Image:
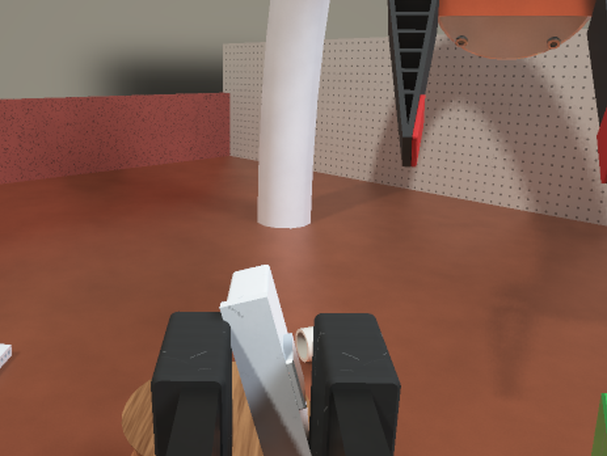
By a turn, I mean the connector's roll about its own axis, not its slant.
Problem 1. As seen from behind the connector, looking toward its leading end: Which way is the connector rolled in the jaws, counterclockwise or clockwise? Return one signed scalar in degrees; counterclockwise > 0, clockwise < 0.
15.3
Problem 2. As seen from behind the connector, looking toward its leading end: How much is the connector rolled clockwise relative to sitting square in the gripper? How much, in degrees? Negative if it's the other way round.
-15.3
